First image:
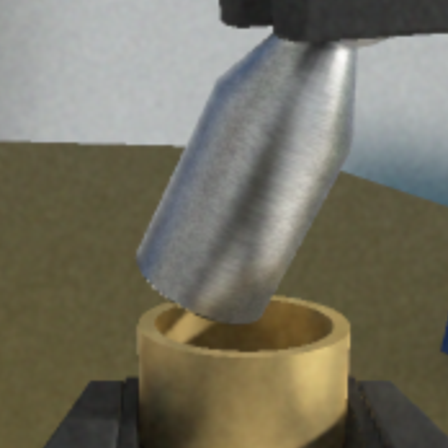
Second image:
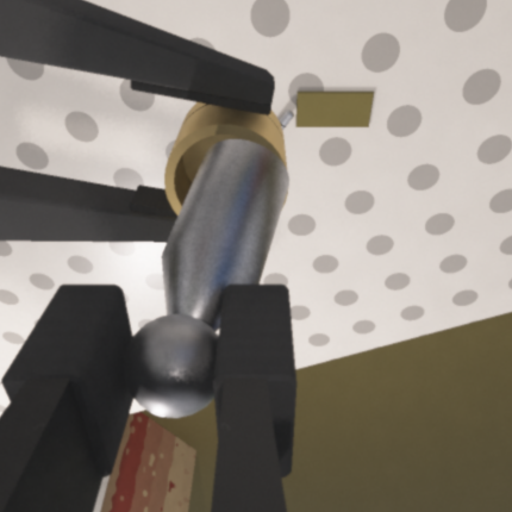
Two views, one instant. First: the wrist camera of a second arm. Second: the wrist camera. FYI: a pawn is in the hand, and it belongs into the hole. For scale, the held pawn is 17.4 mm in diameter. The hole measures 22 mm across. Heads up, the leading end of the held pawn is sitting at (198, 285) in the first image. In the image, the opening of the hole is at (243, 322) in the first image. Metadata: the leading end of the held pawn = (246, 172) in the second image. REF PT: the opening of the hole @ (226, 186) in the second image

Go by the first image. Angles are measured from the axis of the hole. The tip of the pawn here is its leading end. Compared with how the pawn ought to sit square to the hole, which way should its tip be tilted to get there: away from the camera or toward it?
Toward it
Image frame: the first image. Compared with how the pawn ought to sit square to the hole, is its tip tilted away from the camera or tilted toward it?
Away from the camera
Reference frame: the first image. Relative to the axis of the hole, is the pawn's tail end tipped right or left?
right
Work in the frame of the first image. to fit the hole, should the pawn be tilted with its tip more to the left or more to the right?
right
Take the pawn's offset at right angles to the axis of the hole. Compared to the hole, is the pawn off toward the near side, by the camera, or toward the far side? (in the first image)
Toward the far side, 3 mm.
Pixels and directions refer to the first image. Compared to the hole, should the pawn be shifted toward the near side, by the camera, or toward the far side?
Toward the near side, 3 mm.
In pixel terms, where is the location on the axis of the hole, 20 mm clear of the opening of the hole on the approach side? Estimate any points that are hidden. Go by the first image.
(247, 158)
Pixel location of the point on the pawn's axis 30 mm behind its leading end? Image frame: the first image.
(308, 66)
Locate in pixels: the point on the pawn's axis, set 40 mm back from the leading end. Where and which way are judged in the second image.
(178, 358)
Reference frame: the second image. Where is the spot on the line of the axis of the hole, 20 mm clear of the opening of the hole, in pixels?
(219, 237)
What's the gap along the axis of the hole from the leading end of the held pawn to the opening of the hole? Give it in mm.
4 mm
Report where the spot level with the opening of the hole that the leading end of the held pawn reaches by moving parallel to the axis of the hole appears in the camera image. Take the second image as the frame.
(247, 164)
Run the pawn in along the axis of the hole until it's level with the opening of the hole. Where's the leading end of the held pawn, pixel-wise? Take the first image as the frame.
(198, 314)
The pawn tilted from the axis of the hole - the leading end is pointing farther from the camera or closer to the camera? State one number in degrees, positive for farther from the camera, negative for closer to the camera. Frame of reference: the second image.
-23.7
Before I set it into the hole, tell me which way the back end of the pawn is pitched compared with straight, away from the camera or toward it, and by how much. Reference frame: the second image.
Away from the camera by 23.7°
